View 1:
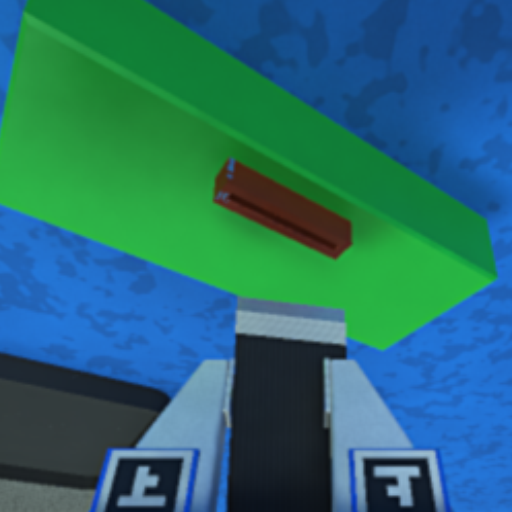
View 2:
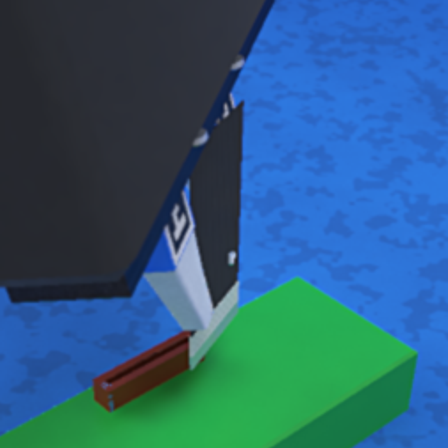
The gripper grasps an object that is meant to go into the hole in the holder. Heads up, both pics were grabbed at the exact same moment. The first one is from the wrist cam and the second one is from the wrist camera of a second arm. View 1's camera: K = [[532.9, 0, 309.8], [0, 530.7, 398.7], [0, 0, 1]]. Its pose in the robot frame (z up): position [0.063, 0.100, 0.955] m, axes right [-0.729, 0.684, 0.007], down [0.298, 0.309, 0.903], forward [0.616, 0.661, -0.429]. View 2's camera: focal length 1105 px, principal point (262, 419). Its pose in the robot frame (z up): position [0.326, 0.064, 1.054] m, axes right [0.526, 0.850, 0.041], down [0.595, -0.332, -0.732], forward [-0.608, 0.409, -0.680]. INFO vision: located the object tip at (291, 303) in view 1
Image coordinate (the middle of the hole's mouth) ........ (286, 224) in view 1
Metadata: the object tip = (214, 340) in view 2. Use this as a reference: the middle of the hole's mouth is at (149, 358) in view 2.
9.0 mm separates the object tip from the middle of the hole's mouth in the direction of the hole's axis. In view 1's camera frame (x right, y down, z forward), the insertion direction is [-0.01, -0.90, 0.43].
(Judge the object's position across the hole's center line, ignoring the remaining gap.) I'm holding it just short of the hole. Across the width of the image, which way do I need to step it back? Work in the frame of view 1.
To the left.

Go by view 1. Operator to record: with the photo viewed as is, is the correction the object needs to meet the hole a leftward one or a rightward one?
Leftward

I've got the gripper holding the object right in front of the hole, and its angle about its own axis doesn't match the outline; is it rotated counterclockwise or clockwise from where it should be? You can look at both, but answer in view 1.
It's rotated 22° counterclockwise from where it should be.

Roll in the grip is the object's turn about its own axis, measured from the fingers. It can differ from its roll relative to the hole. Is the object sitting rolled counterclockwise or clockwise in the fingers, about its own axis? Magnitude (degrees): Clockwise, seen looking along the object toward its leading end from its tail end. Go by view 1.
clockwise, 13°

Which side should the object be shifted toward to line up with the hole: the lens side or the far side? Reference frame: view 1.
the lens side

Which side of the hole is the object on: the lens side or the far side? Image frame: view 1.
the far side
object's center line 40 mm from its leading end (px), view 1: (291, 462)
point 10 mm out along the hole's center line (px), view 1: (285, 260)
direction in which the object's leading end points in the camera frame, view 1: [-0.01, -0.90, 0.43]
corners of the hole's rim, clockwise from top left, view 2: (105, 379), (187, 335), (192, 338), (110, 383)
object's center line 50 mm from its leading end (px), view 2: (217, 161)
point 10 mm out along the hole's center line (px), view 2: (148, 328)
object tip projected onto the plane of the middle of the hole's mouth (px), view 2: (214, 367)
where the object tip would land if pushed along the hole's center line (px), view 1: (292, 273)

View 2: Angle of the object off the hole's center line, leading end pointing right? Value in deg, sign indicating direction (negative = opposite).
0
